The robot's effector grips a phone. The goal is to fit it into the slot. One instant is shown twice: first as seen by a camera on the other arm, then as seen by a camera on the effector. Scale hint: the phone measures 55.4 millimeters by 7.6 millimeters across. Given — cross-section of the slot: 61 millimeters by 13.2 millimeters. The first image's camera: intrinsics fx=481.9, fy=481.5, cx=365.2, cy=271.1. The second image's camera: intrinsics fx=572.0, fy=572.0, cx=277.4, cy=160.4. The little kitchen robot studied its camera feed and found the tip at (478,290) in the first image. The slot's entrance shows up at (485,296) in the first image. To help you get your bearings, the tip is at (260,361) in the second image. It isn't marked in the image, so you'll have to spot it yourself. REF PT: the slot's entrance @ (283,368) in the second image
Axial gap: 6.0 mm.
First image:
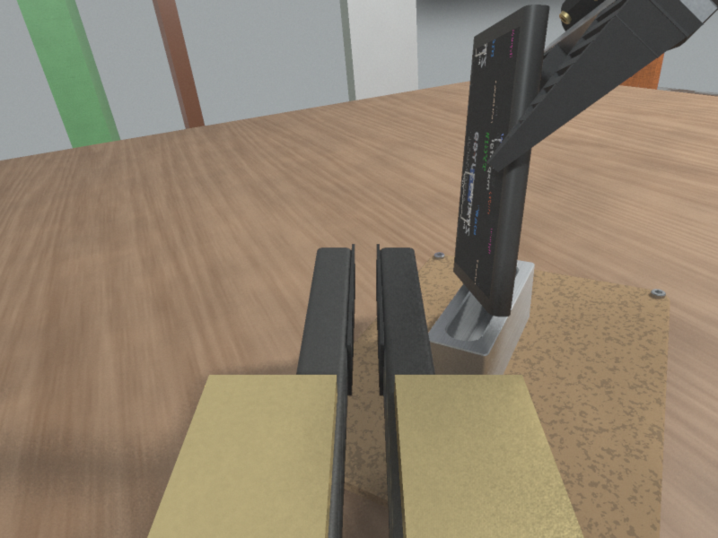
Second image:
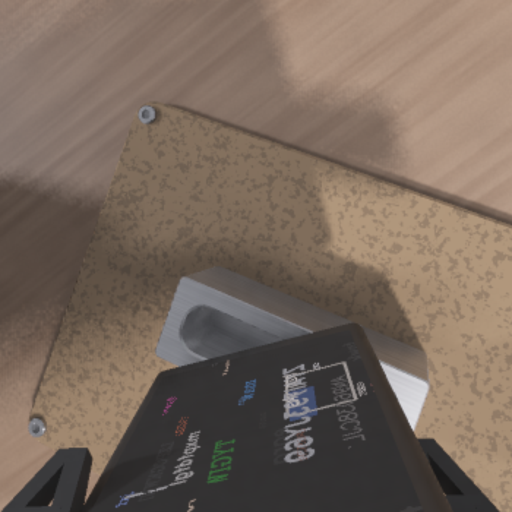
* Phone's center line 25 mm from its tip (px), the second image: (256,402)
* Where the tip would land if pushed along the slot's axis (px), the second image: (266,355)
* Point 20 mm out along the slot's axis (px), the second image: (264,392)
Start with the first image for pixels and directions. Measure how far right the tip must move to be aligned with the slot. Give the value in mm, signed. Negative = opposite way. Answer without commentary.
2.8
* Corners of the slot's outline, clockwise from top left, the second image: (191,300), (403,393), (385,443), (175,345)
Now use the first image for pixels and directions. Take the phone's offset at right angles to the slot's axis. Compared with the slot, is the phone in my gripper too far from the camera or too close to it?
It's too close to the camera.
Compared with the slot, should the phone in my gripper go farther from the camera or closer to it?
It should go farther from the camera.
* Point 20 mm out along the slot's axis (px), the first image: (487,253)
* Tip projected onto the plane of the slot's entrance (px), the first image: (477,303)
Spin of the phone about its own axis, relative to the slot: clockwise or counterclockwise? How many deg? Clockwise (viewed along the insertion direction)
34 deg counterclockwise
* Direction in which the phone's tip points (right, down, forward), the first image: [-0.03, 0.96, 0.29]
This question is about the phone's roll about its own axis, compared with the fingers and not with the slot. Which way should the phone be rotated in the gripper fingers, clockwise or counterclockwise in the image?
Clockwise
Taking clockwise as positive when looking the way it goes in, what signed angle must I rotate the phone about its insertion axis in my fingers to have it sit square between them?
13°
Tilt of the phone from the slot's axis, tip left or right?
Left
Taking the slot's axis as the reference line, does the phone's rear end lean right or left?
Right
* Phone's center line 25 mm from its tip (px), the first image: (484,228)
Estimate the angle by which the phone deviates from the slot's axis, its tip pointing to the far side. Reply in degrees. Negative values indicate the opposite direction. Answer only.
-14
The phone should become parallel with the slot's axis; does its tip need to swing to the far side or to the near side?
Far side
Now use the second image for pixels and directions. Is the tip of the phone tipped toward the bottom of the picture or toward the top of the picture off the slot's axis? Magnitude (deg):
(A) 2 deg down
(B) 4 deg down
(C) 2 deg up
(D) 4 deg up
D
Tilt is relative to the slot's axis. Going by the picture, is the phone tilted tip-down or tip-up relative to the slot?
tip-up
